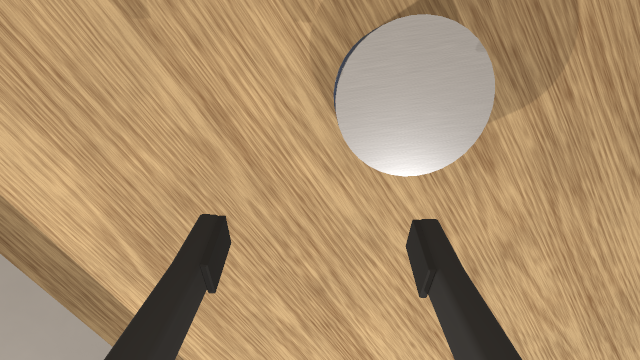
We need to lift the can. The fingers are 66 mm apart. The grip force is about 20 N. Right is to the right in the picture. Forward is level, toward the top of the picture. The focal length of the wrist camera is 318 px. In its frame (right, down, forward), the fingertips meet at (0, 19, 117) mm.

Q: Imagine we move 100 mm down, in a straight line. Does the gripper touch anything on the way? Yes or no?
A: Yes
